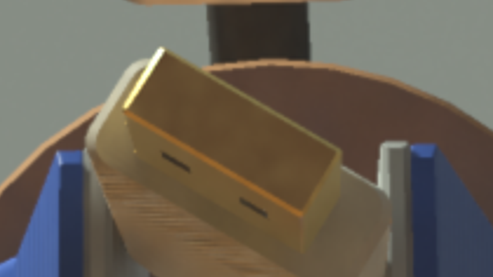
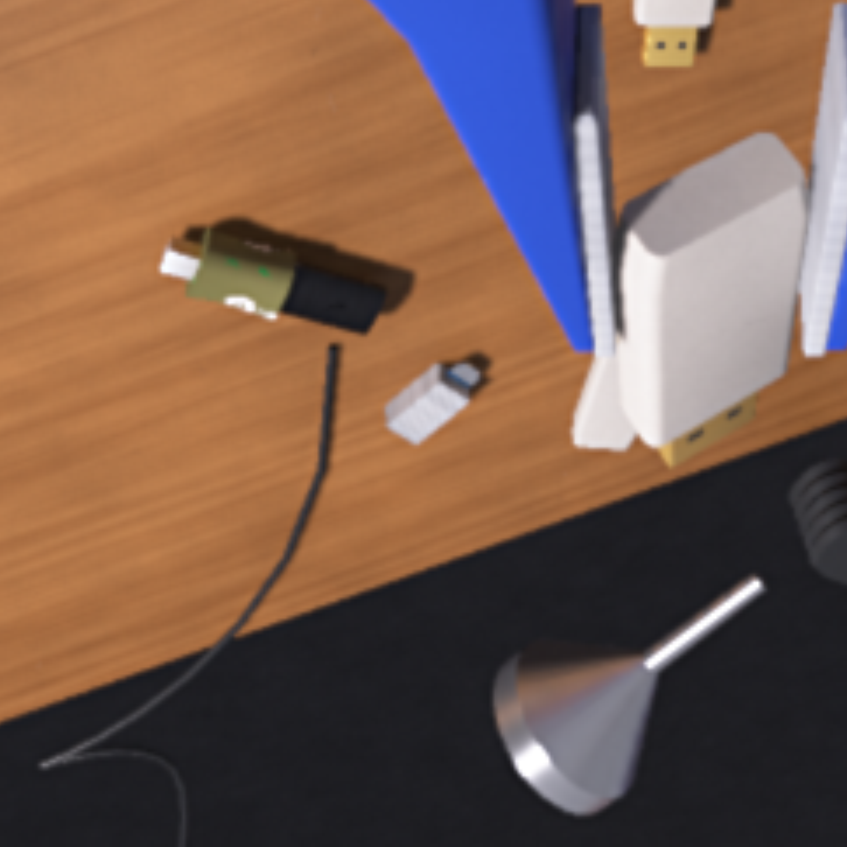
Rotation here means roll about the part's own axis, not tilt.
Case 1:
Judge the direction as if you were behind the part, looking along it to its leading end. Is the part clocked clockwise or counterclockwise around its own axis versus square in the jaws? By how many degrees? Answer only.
32 deg counterclockwise
